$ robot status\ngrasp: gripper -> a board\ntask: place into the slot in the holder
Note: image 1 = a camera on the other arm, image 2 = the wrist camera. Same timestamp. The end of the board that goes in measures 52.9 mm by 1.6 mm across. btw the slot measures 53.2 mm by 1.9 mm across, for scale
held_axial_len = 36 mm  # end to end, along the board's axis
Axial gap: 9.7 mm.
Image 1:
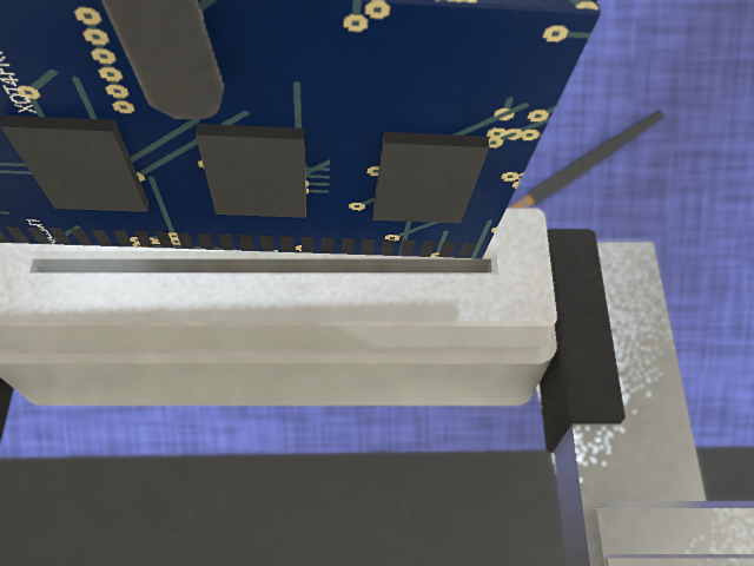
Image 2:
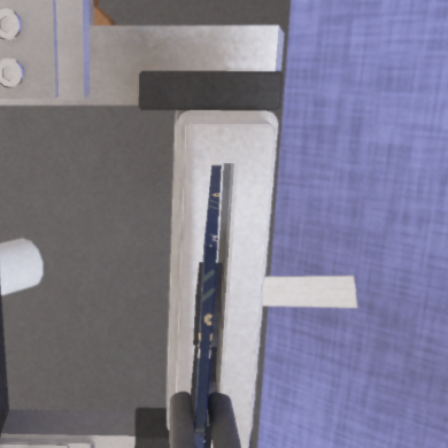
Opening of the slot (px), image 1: (260, 263)
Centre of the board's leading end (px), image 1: (224, 243)
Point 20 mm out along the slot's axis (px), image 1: (231, 157)
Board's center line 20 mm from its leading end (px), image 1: (196, 134)
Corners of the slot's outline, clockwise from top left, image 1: (34, 255), (488, 255), (489, 270), (30, 270)
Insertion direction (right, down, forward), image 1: [0.00, 0.46, 0.89]
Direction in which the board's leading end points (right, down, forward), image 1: [-0.07, 0.38, 0.92]
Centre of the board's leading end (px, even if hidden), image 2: (208, 311)
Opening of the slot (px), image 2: (220, 303)
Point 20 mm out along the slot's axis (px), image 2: (230, 347)
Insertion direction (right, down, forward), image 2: [0.06, -0.38, 0.92]
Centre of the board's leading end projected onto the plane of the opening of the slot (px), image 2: (204, 292)
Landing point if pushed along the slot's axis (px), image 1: (239, 287)
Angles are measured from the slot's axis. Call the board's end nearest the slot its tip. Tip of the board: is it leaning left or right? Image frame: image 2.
Right.
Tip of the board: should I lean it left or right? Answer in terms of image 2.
Left.
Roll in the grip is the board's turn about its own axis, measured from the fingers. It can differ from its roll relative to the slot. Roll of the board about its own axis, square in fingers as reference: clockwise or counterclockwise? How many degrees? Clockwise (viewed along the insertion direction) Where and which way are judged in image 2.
Counterclockwise, 0.2°
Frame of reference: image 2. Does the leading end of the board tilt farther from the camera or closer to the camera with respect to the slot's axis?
Closer
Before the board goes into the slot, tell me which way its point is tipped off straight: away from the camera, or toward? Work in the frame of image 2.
Toward
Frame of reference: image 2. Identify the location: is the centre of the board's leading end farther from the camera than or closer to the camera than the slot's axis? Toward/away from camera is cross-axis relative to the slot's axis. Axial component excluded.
Closer
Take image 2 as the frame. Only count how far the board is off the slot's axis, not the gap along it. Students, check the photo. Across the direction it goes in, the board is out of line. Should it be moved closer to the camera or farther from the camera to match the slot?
Farther
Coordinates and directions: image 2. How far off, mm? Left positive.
2.6 mm
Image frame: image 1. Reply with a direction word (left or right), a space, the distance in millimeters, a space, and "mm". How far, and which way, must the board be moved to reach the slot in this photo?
right 3.1 mm
